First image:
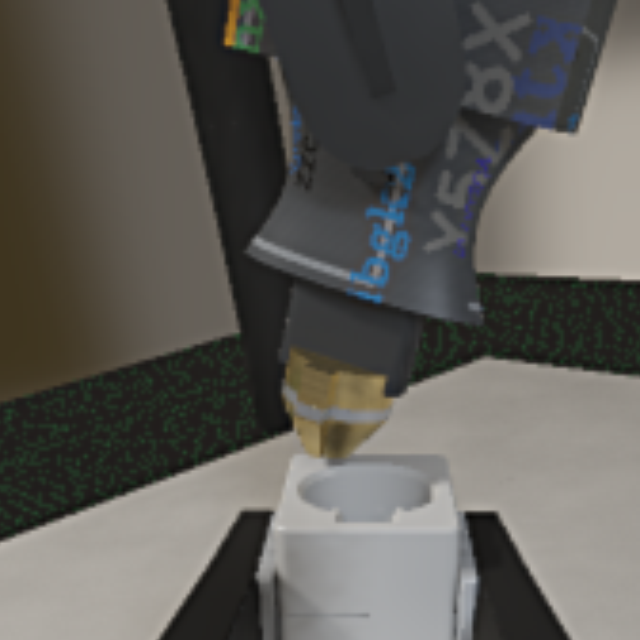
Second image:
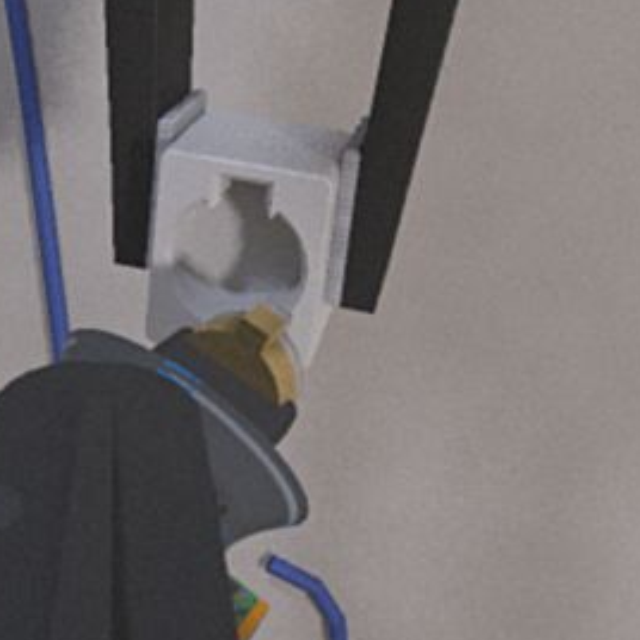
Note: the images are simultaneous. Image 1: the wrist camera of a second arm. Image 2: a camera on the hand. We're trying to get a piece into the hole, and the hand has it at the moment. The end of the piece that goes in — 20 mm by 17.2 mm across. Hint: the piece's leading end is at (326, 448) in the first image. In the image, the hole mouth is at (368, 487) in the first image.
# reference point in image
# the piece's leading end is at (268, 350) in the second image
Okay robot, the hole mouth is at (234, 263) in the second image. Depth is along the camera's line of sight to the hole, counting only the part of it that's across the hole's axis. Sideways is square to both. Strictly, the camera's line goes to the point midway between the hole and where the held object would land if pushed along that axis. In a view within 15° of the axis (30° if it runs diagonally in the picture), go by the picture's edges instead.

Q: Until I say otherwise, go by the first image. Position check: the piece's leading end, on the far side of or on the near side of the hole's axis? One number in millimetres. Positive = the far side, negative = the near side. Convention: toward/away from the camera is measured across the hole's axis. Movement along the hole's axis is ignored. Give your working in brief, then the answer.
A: The first image: tip at (326, 448), hole at (368, 487)
The second image: tip at (268, 350), hole at (234, 263)
Let g be the gap along the axis, d the offset away from the first image's camera, and s the offset to the right in the first image
s ≈ -6.5 mm
In the first image it looks 6.4 mm out along the axis: 0.93 g + 0.36 d + 0.01 s = 6.4
In the second image it looks 7.8 mm out along the axis: 0.44 g + 0.81 d + 0.4 s = 7.8
Solving: g = 2.5 mm, d = 11.5 mm
Final answer: 11.5
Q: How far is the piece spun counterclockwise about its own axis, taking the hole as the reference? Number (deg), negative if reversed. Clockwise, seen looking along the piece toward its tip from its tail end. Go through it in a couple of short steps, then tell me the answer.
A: Across its tip, its midline runs from (304, 440) to (349, 456)
Matched to the hole, that would run from (301, 442) to (350, 453)
So it's rolled about 20° clockwise
Final answer: -20
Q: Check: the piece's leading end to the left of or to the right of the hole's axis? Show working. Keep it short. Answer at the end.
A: Tip at (326, 448), hole at (368, 487)
Gap along the axis ≈ 2.4 mm
Pushed straight in, it lands at (326, 461)
Its miss has a component of 41.4 px left
Scale that way ≈ 6.41 px/mm
Offset = 41.4 / 6.41 = 6.5 mm
Final answer: left
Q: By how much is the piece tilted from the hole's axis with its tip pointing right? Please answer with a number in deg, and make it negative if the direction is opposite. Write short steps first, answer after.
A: Tip at (326, 448)
30 mm back along its center line: (368, 260)
If it were straight, that would be at (322, 254)
The difference has a component of 45.3 px right
At about 6.83 px/mm, that's 45.3 / 6.83 = 6.6 mm
Its tail end leans asin(6.6 / 30) = 13° that way, so its tip points left
Final answer: -13
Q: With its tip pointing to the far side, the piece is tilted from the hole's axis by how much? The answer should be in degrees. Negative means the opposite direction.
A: 2
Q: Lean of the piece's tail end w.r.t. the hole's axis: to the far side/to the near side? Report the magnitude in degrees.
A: 2° to the near side
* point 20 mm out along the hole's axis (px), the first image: (368, 356)
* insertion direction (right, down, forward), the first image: [0.00, 0.90, 0.44]
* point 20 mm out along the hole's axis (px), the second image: (198, 320)
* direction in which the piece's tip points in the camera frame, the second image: [0.44, -0.18, 0.88]
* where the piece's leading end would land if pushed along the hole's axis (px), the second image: (272, 342)
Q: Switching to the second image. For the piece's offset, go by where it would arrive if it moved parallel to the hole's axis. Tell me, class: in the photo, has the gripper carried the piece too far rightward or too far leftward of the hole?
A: It has carried it too far rightward.
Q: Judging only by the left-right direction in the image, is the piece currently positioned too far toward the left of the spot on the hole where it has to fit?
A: No
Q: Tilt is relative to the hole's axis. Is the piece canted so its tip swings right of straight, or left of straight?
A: Right
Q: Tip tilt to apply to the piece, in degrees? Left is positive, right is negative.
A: +13°
